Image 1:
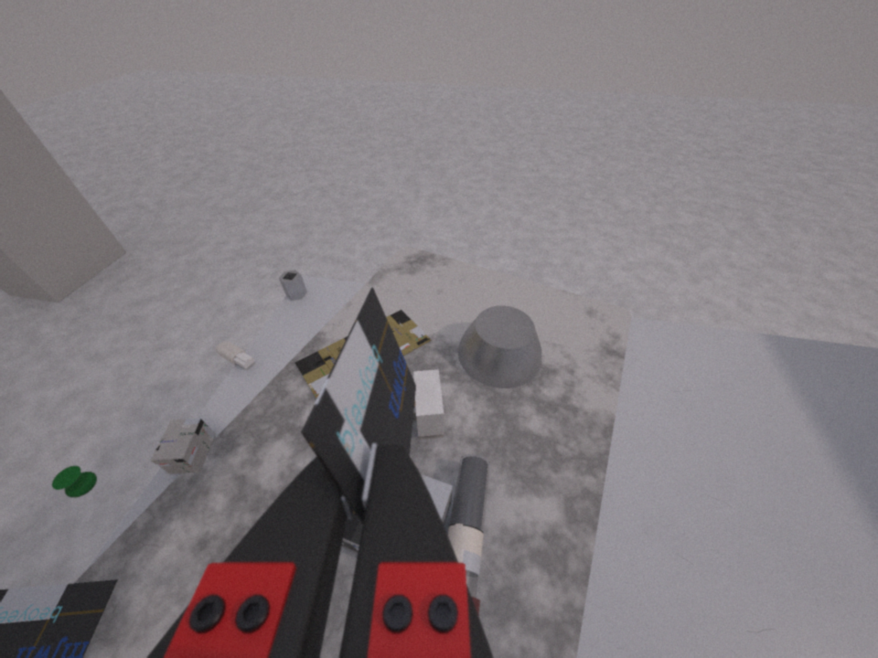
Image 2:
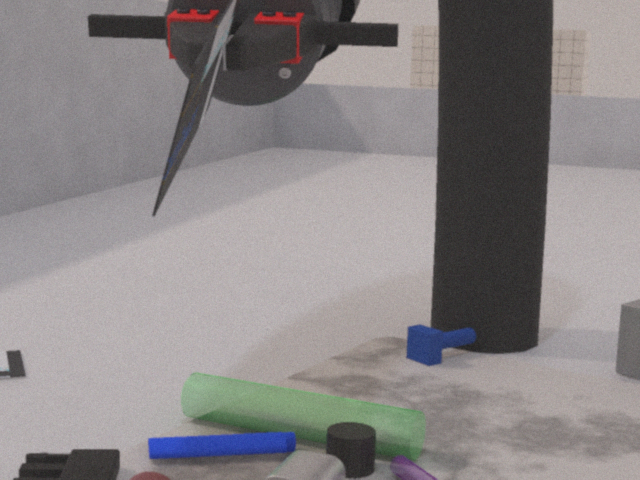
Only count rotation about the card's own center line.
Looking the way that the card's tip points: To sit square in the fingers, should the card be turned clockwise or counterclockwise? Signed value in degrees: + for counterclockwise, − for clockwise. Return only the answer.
-18

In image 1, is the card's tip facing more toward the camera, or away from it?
Away
